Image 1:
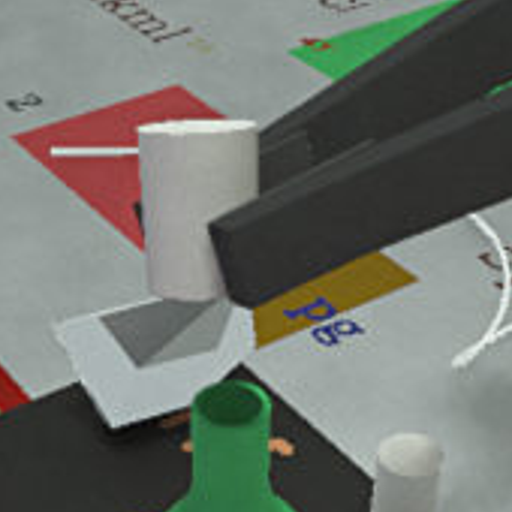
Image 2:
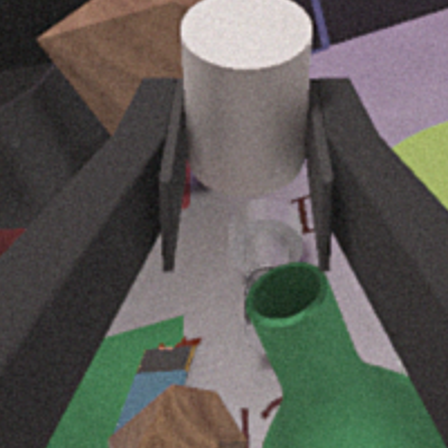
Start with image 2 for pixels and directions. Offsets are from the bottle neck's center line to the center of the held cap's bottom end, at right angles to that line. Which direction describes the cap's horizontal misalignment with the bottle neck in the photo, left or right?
Right

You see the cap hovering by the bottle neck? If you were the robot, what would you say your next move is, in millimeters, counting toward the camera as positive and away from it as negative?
+3.5 mm

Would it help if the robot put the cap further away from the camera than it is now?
No

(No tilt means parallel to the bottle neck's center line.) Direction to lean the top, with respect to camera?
Away from the camera.

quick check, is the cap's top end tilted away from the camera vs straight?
no

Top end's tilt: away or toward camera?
toward

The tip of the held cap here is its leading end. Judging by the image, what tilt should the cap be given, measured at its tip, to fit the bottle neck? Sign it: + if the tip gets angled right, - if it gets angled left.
16°

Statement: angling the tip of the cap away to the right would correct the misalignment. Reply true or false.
true

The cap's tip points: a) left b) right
a
